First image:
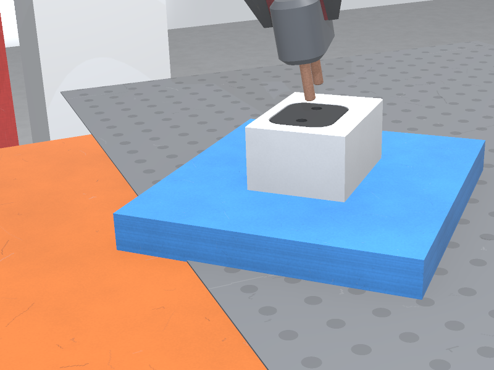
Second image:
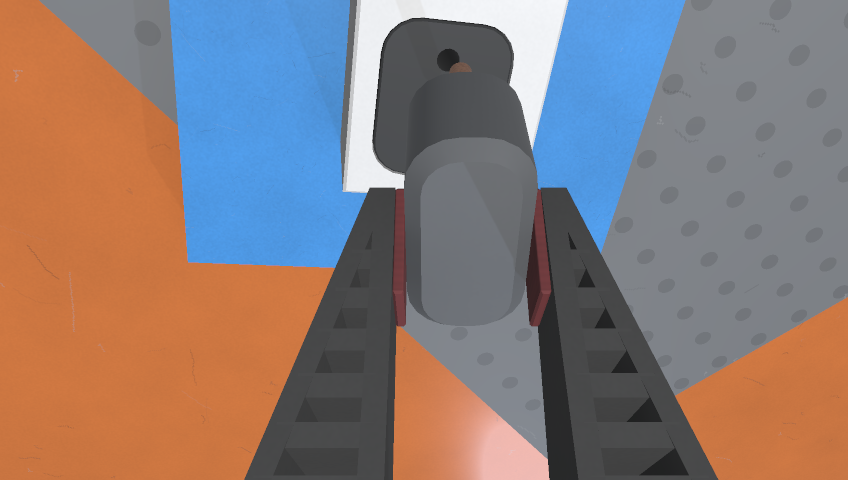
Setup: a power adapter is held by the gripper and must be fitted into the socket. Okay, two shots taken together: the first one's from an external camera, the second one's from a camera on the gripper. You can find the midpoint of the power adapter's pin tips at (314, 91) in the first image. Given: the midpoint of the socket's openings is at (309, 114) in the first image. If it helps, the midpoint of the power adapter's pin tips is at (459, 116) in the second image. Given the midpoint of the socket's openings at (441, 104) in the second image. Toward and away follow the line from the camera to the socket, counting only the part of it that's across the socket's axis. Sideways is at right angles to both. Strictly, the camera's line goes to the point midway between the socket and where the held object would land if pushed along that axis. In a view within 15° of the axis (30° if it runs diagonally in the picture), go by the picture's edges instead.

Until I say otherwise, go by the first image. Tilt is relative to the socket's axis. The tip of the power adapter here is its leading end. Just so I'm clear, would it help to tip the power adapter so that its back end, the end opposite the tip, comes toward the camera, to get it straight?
No
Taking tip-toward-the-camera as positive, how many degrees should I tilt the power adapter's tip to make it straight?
4 degrees
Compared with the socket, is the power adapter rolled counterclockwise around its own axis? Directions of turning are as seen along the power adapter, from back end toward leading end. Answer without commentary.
Yes
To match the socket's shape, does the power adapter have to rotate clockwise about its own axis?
Yes
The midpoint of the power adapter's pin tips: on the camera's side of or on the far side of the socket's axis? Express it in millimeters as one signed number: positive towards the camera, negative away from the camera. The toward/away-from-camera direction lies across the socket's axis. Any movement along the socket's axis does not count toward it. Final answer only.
-1
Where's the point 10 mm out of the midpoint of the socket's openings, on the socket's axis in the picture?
(309, 91)
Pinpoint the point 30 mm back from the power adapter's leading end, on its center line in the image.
(303, 21)
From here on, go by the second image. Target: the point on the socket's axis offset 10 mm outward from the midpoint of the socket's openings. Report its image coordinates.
(448, 122)
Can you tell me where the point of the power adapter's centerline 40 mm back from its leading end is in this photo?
(468, 241)
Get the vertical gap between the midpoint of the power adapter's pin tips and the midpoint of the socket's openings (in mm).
10 mm
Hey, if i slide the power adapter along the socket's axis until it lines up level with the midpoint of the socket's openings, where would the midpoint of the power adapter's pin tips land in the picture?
(451, 98)
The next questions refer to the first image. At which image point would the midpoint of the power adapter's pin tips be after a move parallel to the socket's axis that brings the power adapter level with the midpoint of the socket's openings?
(314, 113)
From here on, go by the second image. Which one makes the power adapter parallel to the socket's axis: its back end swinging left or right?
Right
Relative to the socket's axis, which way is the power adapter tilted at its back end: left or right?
Left
